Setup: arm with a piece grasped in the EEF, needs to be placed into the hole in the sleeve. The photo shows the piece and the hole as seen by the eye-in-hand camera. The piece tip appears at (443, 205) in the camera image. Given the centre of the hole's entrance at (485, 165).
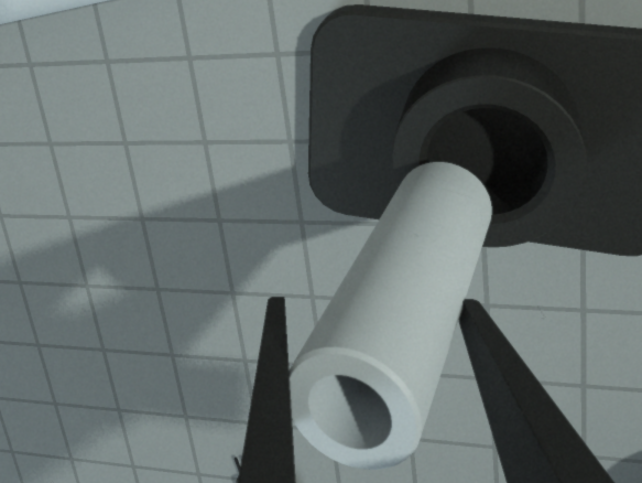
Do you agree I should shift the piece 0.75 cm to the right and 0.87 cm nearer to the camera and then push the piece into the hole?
Not yet. Tilt the piece's tail end 7° to the right, pivoting on its tip. Then make that move, and guide it straight in.
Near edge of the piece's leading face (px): (448, 163)
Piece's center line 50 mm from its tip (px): (374, 356)
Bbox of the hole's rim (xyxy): [426, 110, 548, 218]
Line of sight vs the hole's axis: 27°
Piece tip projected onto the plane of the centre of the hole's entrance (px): (445, 197)
